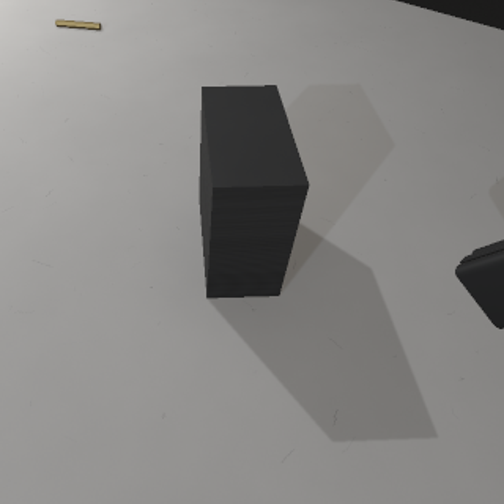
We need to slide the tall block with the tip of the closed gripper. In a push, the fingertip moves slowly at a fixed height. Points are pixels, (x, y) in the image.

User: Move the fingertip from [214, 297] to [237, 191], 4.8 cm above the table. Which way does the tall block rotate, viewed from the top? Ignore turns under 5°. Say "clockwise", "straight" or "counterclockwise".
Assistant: straight
